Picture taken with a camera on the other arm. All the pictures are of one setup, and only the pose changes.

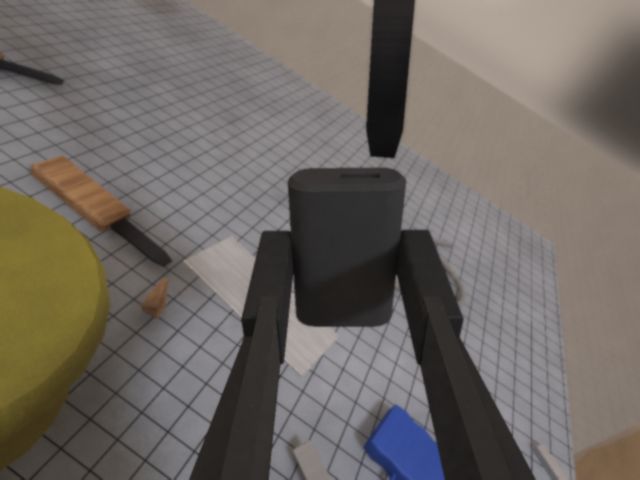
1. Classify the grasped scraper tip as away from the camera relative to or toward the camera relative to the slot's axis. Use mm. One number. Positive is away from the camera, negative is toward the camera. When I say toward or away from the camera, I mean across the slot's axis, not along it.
5
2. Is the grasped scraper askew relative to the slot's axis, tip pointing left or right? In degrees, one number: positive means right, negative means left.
-0.6
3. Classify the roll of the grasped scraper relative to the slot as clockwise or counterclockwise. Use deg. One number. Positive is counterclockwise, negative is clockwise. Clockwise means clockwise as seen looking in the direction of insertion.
-15.7
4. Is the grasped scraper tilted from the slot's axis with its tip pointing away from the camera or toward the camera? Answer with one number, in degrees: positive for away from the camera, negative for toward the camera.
-12.2
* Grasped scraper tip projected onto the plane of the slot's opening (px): [381, 170]

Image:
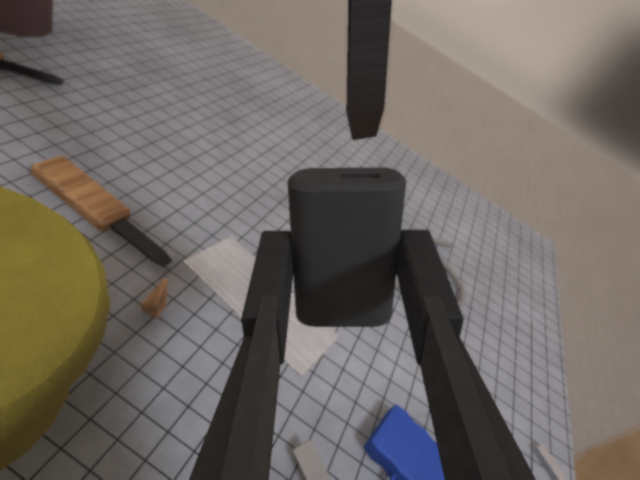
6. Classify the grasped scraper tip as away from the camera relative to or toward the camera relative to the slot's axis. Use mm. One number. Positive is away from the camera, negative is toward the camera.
3
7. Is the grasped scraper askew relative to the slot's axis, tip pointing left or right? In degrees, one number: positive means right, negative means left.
0.0
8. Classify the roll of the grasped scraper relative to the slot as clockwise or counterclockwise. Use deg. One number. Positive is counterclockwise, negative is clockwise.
20.7
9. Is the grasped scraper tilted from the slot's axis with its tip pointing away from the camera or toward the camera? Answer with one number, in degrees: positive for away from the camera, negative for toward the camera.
1.4
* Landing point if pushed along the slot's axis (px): [362, 171]
